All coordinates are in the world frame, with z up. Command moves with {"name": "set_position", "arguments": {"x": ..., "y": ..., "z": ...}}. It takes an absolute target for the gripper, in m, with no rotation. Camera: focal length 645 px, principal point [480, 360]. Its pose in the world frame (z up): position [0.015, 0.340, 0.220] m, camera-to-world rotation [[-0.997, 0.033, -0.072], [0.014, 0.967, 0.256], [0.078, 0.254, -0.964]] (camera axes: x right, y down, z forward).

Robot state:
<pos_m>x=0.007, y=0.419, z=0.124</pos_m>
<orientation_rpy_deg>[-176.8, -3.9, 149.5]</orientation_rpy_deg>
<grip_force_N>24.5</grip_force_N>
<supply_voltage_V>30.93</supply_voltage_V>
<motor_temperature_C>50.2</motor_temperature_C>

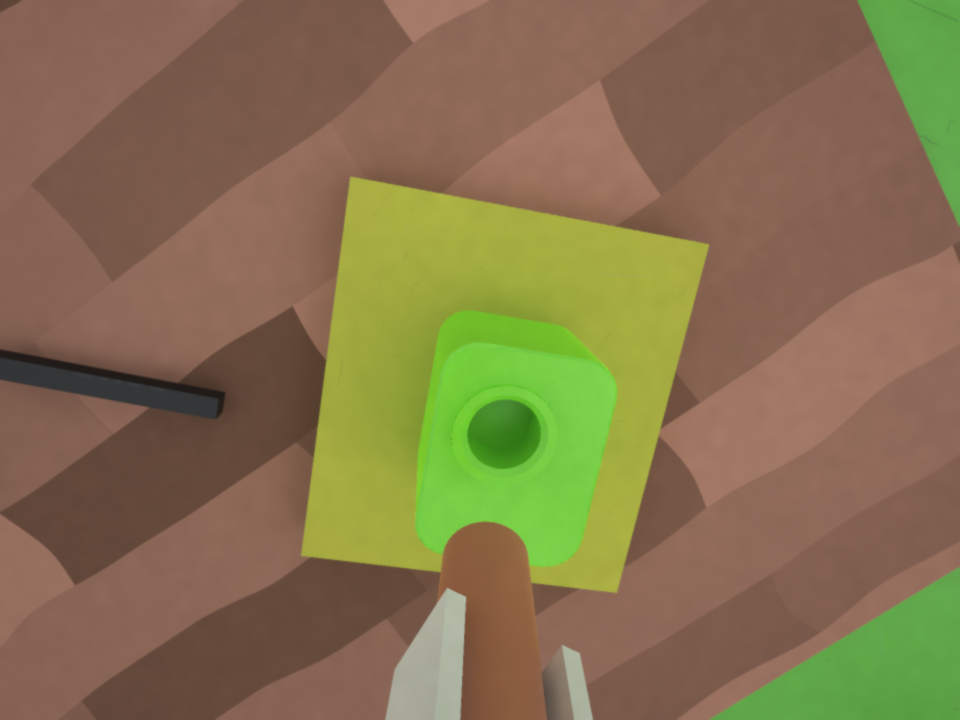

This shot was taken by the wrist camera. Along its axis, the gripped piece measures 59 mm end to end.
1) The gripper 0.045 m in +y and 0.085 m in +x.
{"name": "set_position", "arguments": {"x": 0.092, "y": 0.464, "z": 0.124}}
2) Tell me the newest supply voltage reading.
30.93 V
